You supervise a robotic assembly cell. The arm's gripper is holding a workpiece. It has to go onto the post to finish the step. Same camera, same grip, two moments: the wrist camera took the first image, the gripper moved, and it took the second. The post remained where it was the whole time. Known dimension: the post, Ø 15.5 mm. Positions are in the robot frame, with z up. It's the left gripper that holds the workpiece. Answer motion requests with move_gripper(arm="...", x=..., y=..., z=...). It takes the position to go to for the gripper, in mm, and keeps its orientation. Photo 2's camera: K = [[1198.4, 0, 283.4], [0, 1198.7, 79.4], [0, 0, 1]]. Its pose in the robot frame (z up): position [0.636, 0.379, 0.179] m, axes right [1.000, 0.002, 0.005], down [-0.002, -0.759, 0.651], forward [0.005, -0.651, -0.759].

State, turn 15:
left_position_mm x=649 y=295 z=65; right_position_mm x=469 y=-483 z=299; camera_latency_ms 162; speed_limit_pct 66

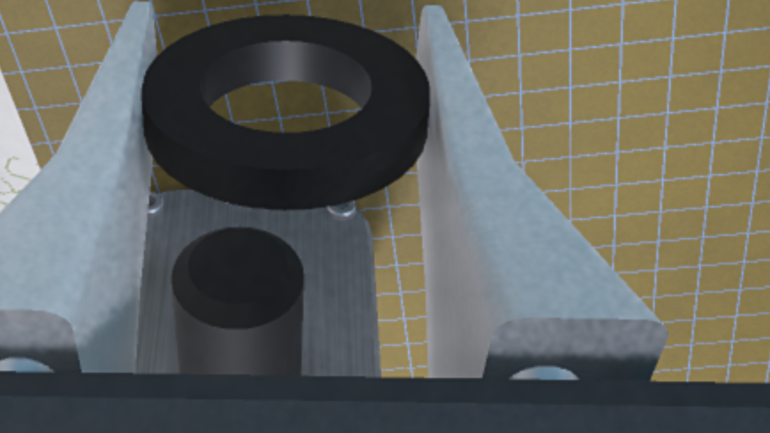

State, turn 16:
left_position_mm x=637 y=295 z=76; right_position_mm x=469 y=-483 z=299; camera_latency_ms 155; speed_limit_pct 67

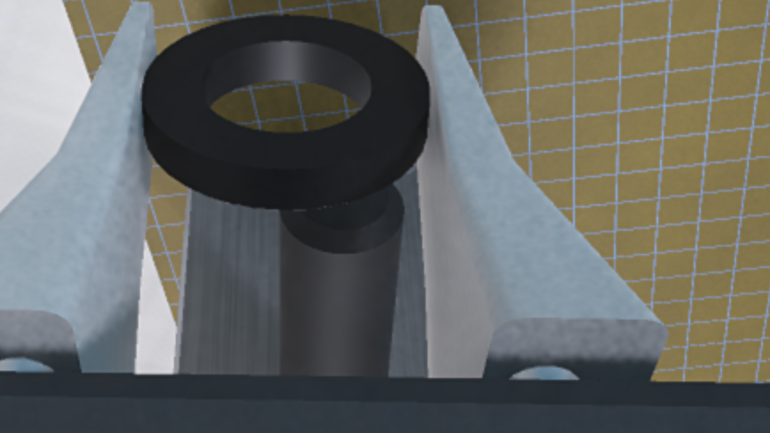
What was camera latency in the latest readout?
155 ms

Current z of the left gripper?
76 mm
